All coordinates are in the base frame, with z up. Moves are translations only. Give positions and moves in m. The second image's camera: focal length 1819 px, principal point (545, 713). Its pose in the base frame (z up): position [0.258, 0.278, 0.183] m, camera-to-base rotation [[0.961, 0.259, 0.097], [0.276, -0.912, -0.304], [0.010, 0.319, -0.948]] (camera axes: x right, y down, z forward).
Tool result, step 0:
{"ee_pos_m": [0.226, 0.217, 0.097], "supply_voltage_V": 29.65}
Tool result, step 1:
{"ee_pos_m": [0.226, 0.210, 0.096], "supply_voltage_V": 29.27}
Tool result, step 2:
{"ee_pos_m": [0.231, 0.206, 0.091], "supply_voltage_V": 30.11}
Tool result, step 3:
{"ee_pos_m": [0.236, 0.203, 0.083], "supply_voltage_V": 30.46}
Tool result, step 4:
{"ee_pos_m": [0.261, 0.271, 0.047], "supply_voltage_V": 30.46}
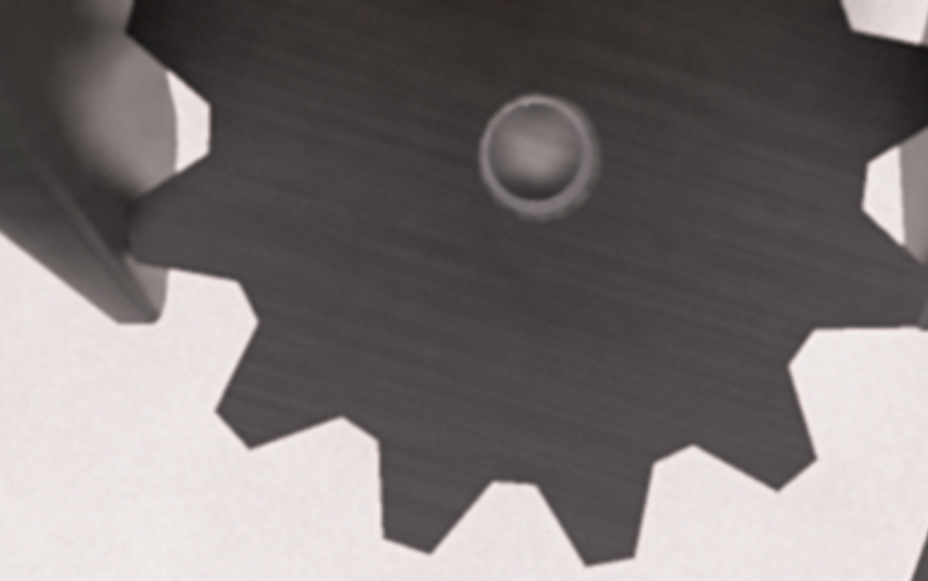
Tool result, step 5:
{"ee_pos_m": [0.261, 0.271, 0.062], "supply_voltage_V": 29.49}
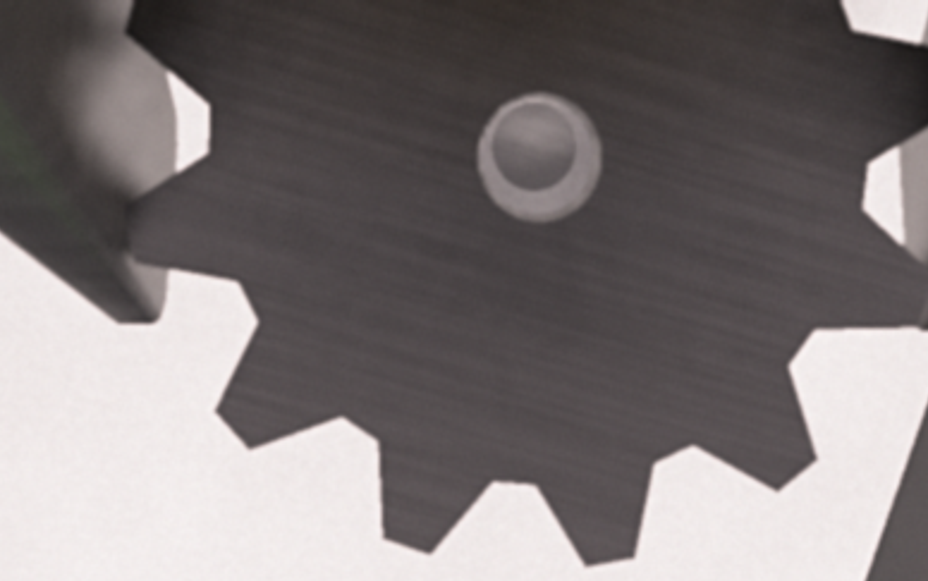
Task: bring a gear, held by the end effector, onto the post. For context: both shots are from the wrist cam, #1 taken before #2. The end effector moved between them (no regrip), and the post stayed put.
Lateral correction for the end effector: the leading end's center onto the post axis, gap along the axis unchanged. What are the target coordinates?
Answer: [0.261, 0.271, 0.062]
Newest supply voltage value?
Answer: 29.49 V
